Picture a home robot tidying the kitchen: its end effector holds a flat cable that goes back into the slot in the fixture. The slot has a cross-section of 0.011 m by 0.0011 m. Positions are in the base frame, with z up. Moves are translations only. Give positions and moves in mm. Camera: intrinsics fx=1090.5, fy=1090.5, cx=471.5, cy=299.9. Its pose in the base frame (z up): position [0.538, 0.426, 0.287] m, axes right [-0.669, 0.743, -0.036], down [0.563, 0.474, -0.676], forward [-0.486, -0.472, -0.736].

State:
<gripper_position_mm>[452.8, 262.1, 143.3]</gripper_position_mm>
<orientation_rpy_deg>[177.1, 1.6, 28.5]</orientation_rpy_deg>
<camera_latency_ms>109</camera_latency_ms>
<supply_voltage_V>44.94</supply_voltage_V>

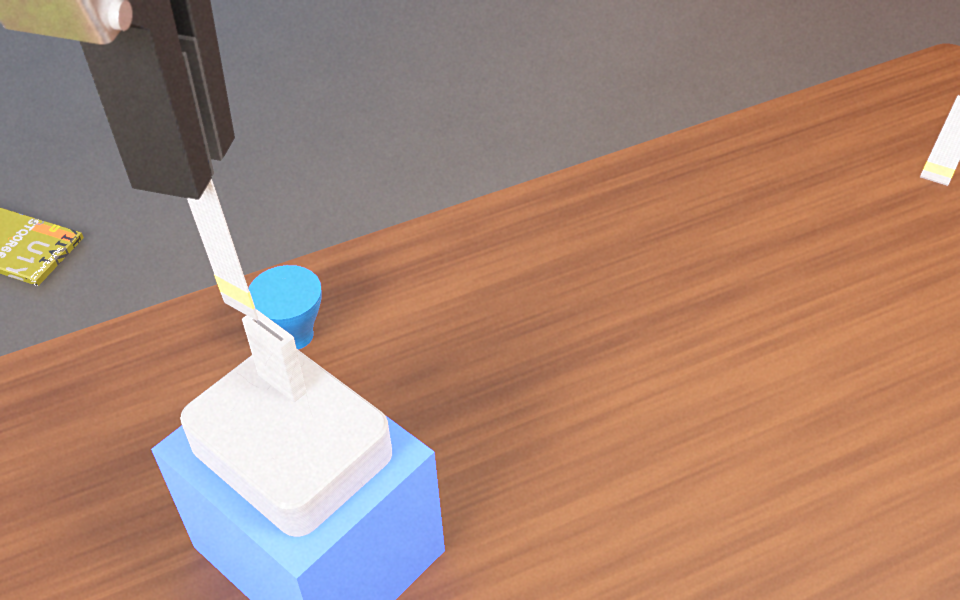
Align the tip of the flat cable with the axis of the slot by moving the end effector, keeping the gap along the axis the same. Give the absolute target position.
[449.5, 266.1, 143.3]
